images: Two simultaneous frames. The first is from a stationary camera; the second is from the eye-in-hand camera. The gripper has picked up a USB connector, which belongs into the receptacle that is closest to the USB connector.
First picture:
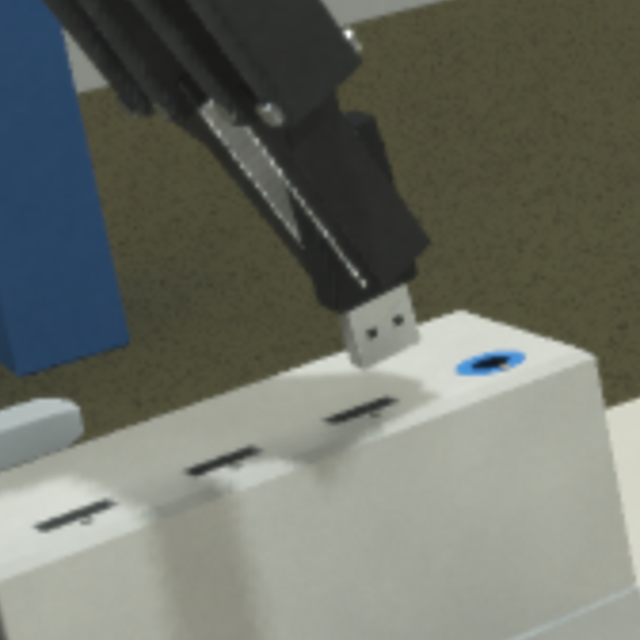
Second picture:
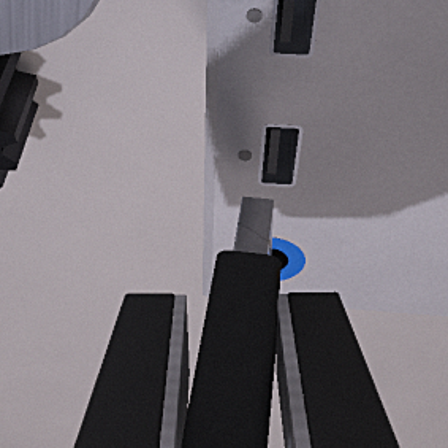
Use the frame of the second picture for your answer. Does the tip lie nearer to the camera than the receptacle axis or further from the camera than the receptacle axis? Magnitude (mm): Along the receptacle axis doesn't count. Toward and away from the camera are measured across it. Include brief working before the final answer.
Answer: The second picture: tip at (257, 227), receptacle at (279, 156)
The first picture: tip at (386, 353), receptacle at (361, 410)
Let g be the gap along the axis, d the offset away from the second picture's camera, and s the offset to the right in the second picture
s ≈ -3.3 mm
In the second picture it looks 10.1 mm out along the axis: 0.73 g + 0.68 d + 0.01 s = 10.1
In the first picture it looks 6.1 mm across the axis (right is positive): 0.89 d - 0.46 s = 6.1
Solving: g = 9.1 mm, d = 5.1 mm
=> Further, 5.1 mm

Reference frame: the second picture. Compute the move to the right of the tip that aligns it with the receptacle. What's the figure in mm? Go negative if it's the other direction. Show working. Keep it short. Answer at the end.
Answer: Tip at (257, 227), receptacle at (279, 156)
Gap along the axis ≈ 9.1 mm
Pushed straight in, it lands at (257, 179)
Its miss has a component of 21.9 px to the left
Scale that way ≈ 6.61 px/mm
Offset = 21.9 / 6.61 = 3.3 mm
=> +3.3

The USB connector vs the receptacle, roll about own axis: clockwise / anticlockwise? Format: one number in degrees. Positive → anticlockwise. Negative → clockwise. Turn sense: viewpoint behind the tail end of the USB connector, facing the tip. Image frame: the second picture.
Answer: +3

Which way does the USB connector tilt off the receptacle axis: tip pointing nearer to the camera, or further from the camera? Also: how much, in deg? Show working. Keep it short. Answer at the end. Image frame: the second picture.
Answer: If it were straight, the USB connector would be seen about 52° from end-on
It's seen about 46° from end-on
Its tail end leans 52 - 46 = 6° nearer to the camera, so its tip points further from the camera
=> Further, 6 degrees

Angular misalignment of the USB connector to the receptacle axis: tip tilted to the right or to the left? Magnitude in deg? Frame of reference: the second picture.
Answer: Right, 5 degrees

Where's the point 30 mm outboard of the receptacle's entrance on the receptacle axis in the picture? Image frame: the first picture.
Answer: (327, 243)

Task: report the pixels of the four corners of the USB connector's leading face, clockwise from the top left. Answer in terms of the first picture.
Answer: (350, 365), (408, 335), (422, 341), (363, 371)

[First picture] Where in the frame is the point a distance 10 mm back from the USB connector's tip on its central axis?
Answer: (372, 301)

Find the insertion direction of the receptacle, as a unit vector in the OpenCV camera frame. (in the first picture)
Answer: [0.16, 0.97, 0.18]

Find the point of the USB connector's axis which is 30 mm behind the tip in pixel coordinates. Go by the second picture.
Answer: (231, 423)

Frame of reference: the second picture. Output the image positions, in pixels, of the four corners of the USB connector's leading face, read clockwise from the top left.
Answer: (242, 195), (273, 198), (271, 257), (241, 254)

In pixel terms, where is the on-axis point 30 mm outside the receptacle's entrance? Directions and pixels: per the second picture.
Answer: (282, 344)

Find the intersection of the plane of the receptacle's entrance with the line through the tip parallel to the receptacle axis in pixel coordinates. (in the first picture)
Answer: (396, 403)

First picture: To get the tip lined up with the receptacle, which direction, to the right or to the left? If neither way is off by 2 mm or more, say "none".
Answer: Left

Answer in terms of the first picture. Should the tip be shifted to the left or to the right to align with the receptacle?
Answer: Left
